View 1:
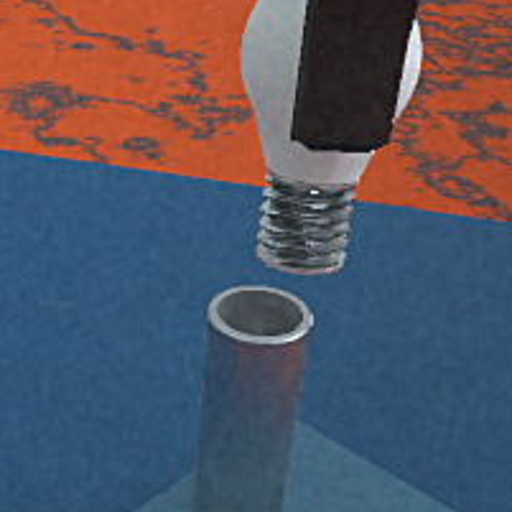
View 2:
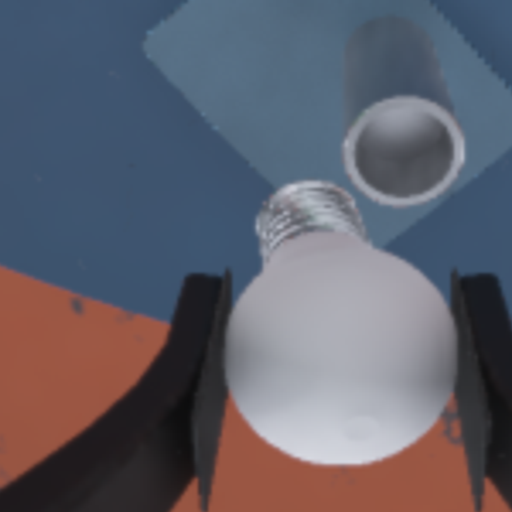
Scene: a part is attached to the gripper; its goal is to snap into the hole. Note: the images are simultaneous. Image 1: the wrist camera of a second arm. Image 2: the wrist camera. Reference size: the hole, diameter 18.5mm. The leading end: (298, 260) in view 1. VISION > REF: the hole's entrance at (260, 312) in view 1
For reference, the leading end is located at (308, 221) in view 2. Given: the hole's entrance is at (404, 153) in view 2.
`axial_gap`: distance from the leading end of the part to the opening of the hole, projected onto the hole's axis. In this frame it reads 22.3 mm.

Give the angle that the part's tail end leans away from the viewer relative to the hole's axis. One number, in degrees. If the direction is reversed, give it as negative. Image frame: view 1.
9
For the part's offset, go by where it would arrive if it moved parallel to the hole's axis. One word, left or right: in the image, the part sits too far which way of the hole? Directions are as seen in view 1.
right
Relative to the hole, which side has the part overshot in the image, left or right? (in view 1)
Right
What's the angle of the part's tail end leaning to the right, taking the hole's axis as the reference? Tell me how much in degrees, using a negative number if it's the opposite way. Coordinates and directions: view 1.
1
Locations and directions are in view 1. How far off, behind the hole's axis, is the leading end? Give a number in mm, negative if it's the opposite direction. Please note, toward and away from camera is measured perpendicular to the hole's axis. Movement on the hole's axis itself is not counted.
-15.9
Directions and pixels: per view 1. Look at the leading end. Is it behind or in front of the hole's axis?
in front
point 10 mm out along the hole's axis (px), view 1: (264, 271)
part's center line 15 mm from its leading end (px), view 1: (311, 180)
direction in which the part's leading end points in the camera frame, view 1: [-0.11, 0.85, 0.52]
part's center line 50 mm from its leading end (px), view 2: (359, 423)
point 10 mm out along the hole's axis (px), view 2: (407, 176)
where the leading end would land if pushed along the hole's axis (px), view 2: (312, 166)
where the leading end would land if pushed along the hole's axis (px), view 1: (285, 357)
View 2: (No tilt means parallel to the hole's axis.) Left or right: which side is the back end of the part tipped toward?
Right
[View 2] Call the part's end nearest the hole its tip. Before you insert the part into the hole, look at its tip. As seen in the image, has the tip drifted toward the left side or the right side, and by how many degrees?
The left side, 8 degrees
